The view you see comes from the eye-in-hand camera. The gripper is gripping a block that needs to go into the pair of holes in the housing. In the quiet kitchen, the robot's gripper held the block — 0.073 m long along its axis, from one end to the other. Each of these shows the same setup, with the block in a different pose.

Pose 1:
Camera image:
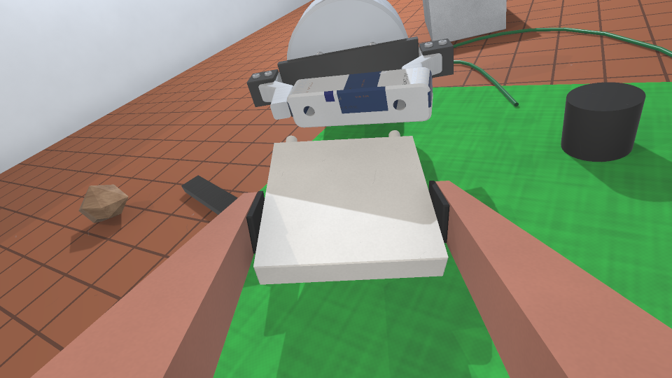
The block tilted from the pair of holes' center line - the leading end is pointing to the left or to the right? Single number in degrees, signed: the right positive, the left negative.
-13
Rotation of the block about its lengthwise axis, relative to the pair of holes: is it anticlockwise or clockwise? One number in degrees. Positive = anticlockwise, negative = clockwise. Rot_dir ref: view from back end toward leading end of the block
-10
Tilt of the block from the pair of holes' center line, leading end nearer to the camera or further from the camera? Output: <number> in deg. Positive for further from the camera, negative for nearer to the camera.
7
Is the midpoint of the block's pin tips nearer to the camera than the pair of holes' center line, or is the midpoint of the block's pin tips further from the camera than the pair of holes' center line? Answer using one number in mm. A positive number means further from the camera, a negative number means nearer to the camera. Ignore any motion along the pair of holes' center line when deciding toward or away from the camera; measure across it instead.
0.0
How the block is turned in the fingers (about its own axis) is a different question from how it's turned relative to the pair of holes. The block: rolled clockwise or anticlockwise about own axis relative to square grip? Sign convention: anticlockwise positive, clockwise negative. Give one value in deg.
-1
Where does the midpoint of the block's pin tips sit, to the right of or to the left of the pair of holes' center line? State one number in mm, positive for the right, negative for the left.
0.0

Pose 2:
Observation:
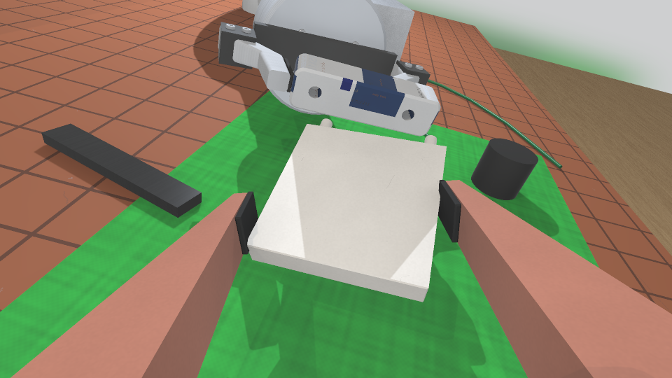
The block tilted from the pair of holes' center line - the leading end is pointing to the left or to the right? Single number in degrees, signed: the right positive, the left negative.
18
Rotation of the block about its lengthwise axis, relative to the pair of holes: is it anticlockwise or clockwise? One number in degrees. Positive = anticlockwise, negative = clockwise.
17
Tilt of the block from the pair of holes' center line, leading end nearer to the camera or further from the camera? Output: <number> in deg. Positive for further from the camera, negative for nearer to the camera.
-3
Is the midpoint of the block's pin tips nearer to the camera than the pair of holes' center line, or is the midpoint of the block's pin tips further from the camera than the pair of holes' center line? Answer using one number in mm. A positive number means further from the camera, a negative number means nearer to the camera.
3.3
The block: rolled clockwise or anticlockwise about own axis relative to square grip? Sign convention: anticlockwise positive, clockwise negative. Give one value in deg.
-2
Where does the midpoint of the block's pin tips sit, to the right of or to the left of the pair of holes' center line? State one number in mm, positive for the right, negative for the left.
4.9

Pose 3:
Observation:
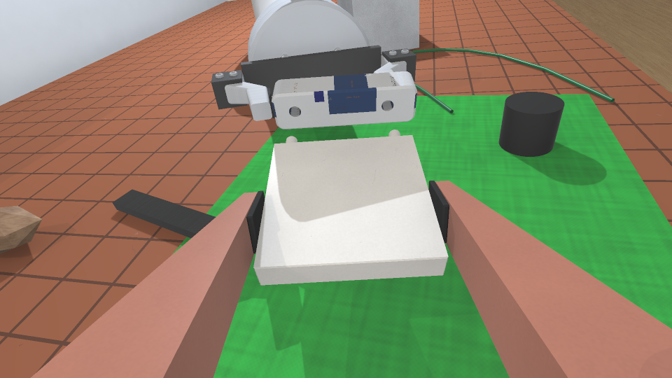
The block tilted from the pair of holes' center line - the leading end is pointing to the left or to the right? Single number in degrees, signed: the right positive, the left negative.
0
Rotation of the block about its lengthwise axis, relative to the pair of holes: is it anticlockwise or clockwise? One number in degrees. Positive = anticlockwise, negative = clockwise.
0
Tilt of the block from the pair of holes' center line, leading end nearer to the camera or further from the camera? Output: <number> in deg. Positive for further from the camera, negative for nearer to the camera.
0
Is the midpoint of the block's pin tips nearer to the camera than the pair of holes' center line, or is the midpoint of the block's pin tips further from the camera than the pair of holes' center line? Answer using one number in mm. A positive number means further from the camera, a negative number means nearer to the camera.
0.0
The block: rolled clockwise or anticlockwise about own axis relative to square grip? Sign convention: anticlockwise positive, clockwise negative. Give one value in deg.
0
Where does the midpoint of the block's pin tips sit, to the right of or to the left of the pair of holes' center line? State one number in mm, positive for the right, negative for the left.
0.0

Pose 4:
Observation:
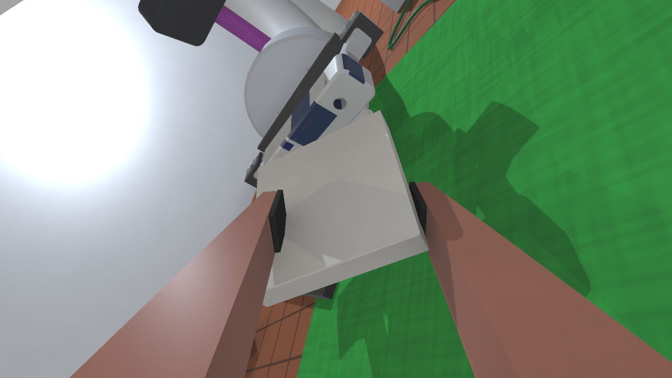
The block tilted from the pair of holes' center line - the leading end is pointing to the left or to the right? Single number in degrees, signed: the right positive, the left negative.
-3
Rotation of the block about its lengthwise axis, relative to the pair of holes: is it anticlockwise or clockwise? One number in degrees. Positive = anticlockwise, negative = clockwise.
-27
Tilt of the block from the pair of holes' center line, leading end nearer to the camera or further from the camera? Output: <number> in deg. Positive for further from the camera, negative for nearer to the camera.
0
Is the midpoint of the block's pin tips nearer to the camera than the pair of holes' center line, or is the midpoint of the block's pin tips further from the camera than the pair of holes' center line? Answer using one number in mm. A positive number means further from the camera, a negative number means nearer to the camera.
-7.7
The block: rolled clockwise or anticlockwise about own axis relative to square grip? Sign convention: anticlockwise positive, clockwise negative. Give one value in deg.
23
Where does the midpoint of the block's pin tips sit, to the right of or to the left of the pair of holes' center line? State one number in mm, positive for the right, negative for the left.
4.3

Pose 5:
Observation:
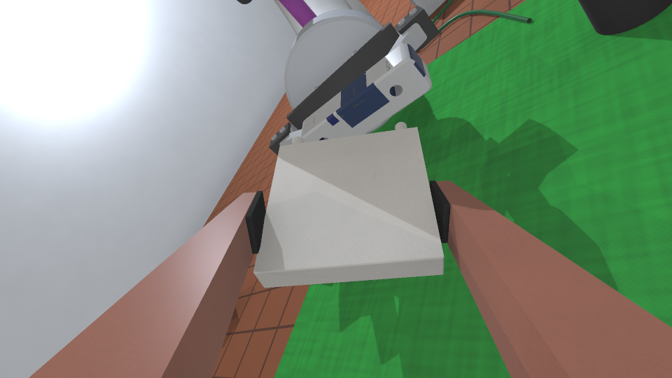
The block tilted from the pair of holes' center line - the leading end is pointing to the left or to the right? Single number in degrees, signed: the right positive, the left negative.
0
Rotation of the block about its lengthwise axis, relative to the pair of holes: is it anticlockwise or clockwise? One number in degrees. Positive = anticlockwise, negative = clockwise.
-31
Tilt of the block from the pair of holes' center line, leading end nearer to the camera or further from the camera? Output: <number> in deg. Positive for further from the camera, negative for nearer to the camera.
0
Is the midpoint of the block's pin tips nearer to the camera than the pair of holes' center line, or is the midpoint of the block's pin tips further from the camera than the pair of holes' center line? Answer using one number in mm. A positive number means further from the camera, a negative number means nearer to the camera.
-5.8
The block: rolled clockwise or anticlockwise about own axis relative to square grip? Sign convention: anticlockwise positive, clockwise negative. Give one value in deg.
8
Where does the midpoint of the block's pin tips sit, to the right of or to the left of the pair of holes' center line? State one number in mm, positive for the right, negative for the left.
-4.5

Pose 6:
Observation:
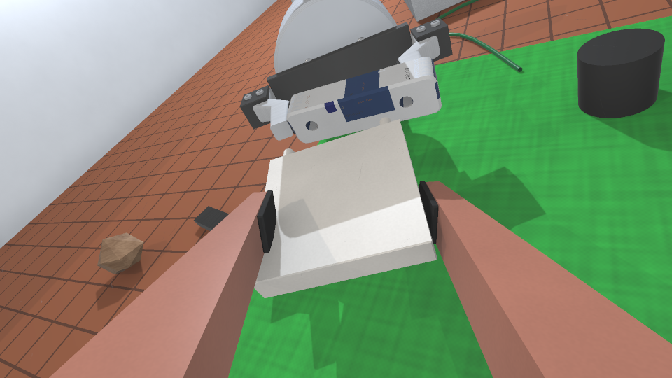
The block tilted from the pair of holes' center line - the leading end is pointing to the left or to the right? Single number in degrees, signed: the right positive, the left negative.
-6
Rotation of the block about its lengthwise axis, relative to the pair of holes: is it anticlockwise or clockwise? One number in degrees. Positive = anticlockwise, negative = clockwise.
-1
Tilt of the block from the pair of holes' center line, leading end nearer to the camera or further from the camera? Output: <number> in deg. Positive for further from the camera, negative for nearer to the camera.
7
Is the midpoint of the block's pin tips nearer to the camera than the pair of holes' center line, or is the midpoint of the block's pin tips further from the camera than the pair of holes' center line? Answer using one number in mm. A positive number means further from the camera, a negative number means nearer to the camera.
4.2
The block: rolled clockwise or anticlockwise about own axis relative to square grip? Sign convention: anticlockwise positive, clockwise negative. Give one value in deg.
17
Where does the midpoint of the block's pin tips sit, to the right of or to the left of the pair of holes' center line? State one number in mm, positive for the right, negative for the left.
-8.8

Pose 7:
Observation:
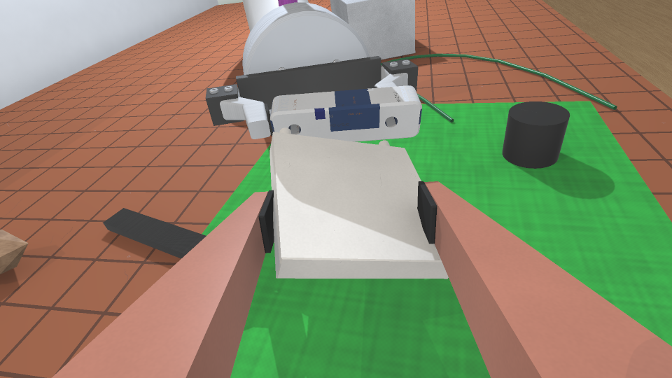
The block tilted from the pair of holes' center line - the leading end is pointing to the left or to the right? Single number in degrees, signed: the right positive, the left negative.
-7
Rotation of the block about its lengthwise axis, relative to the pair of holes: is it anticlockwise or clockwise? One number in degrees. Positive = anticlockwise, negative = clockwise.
-18
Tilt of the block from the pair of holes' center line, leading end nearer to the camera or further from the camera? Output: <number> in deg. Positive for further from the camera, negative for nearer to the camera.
0
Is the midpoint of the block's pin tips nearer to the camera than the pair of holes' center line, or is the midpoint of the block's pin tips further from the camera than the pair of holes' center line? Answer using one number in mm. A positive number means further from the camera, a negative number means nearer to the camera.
-1.5
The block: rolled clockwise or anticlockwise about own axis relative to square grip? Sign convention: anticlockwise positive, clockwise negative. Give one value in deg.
-18
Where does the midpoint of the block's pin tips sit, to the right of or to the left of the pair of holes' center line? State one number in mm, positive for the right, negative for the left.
-3.7

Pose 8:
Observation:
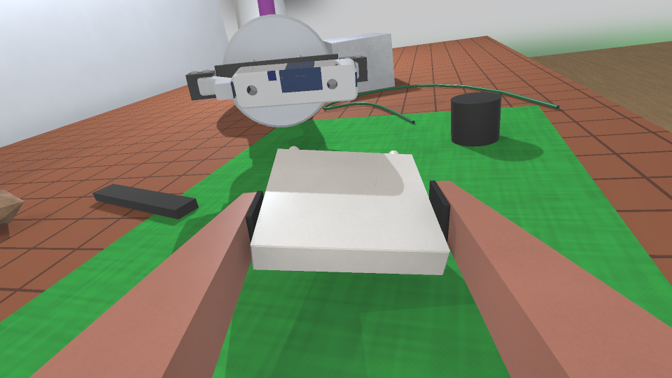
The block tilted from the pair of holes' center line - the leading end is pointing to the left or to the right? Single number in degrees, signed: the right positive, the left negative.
0
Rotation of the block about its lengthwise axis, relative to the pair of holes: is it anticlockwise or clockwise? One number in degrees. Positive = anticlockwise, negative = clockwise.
-7
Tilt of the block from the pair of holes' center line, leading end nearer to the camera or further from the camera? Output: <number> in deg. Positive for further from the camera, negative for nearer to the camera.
0
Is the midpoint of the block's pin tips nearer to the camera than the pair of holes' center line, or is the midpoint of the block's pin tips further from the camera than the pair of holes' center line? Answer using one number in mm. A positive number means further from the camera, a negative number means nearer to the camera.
9.7
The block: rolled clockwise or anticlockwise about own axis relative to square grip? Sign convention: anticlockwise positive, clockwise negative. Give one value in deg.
-7
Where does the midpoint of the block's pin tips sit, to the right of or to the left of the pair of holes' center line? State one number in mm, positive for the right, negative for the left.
30.9
